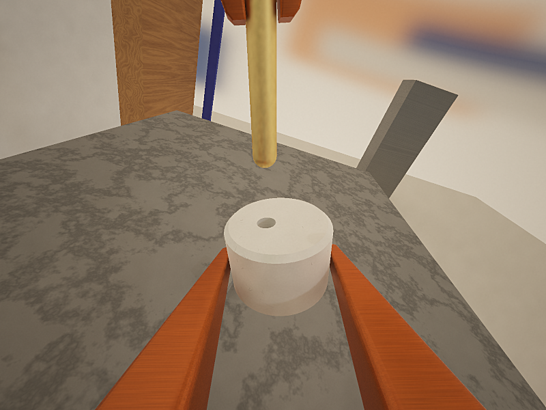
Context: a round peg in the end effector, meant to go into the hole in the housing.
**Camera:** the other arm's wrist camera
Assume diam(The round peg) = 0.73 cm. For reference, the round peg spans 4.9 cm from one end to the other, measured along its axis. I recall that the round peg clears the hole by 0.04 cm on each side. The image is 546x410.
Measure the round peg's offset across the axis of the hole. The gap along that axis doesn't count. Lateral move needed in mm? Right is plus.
-1.0 mm
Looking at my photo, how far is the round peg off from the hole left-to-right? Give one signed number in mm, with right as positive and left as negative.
+1.0 mm
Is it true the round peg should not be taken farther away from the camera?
No
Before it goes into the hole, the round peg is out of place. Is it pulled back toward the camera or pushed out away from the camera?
Pulled back
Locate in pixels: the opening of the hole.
(266, 222)
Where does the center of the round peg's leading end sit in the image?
(265, 167)
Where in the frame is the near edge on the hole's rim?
(266, 228)
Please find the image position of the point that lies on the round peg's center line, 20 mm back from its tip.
(263, 95)
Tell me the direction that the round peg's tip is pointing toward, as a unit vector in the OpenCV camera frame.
[0.01, 0.87, 0.49]
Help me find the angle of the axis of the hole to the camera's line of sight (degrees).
56.1
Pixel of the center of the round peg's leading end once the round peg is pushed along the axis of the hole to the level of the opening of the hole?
(269, 237)
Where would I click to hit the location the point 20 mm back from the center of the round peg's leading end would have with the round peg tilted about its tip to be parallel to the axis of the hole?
(260, 95)
